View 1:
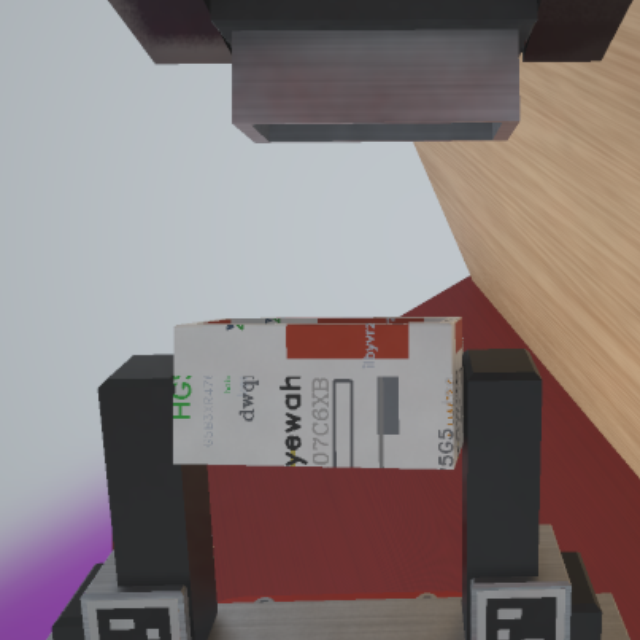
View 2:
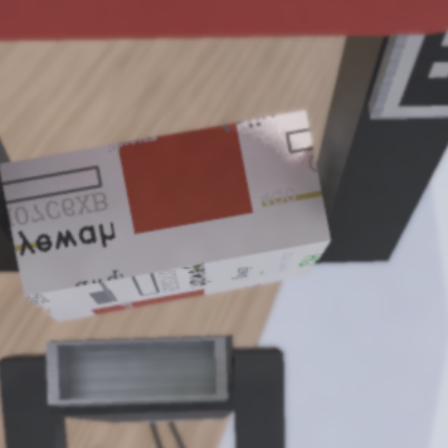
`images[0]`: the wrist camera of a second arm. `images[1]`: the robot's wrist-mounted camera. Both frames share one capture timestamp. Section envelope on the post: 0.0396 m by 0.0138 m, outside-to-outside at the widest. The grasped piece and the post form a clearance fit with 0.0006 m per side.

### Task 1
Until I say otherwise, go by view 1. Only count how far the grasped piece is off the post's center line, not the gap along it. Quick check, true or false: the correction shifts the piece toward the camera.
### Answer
True
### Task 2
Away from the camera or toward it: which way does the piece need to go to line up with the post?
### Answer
toward
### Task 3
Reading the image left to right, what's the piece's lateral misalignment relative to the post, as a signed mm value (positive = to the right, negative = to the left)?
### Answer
-9 mm
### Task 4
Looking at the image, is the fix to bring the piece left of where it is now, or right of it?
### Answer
The fix is to bring it right.
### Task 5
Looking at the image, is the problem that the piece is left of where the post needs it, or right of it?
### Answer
It's left of it.
